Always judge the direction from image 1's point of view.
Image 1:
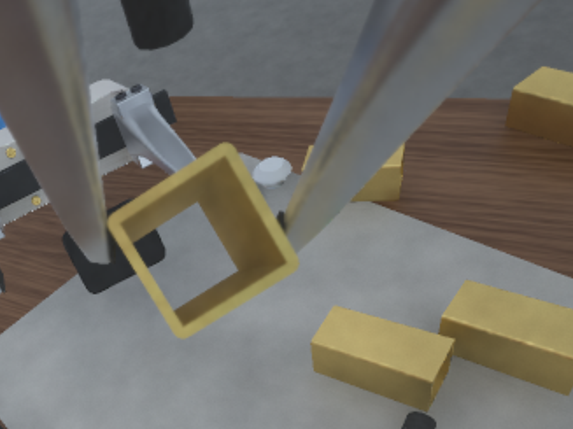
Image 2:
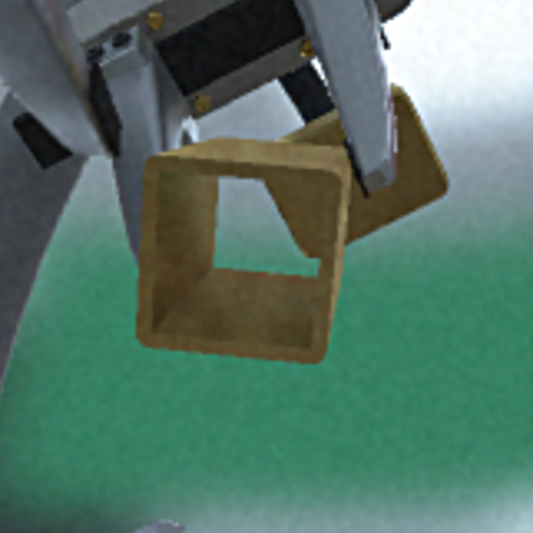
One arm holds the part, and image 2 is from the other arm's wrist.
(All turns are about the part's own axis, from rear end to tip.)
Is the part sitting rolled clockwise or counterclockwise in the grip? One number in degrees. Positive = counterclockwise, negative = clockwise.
31.1

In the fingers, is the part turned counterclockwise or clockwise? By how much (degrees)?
counterclockwise, 31.1°
